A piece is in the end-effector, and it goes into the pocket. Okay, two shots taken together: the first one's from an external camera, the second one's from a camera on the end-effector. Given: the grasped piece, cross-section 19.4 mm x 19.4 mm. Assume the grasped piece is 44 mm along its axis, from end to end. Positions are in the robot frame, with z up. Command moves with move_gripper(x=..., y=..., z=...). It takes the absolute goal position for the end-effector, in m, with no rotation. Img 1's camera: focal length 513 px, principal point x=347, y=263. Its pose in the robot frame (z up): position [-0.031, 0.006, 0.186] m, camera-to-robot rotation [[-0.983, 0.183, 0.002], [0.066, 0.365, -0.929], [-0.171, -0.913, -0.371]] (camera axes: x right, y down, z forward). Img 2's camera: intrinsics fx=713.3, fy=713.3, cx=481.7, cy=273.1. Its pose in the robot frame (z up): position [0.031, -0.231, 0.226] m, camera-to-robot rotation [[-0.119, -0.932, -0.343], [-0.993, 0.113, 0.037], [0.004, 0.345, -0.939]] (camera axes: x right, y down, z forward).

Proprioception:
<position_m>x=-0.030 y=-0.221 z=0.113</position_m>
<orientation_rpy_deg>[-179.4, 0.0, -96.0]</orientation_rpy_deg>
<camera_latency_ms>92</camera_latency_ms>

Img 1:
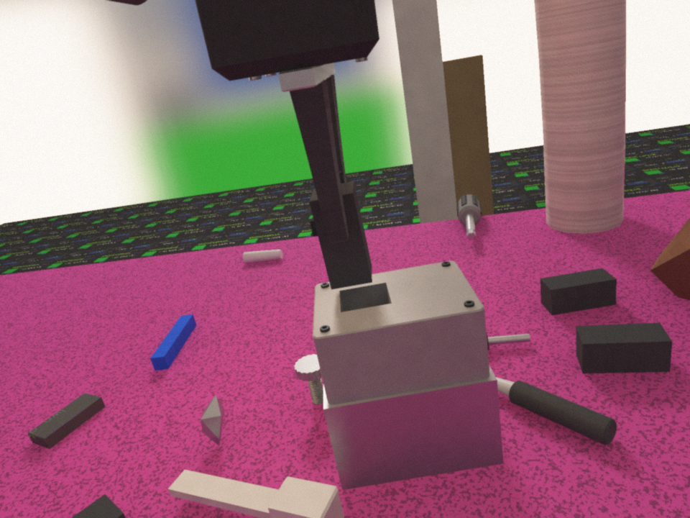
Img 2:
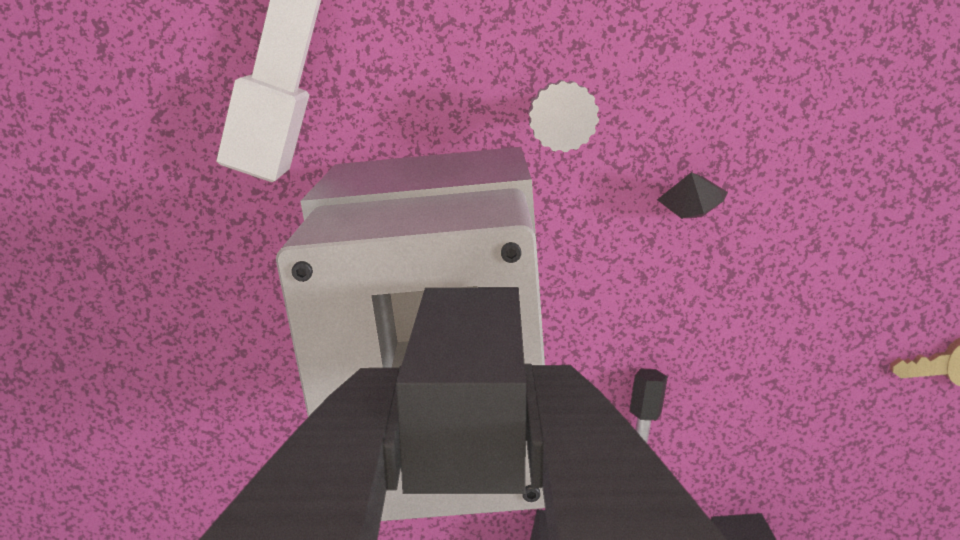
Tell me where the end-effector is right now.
x=-0.030 y=-0.221 z=0.113
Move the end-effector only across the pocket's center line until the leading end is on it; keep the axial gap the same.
move_gripper(x=-0.034, y=-0.211, z=0.113)
